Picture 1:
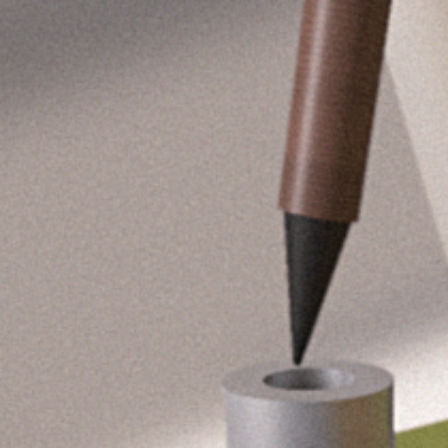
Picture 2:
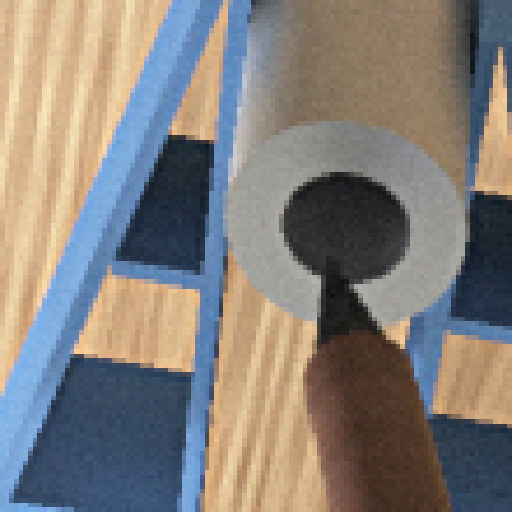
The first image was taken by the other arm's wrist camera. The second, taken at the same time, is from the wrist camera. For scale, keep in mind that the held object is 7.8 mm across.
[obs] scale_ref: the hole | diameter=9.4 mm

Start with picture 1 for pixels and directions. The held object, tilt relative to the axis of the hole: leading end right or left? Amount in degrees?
11° left
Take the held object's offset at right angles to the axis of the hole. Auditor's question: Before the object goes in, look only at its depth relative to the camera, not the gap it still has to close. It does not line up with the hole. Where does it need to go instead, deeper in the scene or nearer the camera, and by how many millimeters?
Deeper in the scene, 2 mm
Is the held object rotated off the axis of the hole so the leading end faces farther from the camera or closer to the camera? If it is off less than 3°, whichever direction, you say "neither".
neither
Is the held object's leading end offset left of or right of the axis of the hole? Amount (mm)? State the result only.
1 mm left
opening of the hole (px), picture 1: (308, 378)
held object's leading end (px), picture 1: (296, 365)
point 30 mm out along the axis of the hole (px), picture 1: (294, 57)
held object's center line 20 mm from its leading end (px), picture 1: (326, 156)
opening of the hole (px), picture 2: (346, 229)
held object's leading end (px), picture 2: (329, 261)
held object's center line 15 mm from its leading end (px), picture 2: (359, 383)
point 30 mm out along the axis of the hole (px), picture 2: (325, 494)
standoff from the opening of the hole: 2 mm
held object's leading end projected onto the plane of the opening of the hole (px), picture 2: (331, 246)
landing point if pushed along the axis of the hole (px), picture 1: (297, 383)
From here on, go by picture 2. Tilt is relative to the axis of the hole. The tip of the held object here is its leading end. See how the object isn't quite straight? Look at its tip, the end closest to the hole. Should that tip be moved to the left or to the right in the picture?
Right
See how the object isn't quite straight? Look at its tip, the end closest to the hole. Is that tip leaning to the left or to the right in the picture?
Left
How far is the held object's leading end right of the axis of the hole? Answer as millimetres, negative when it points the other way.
-1
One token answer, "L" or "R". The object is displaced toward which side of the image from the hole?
L
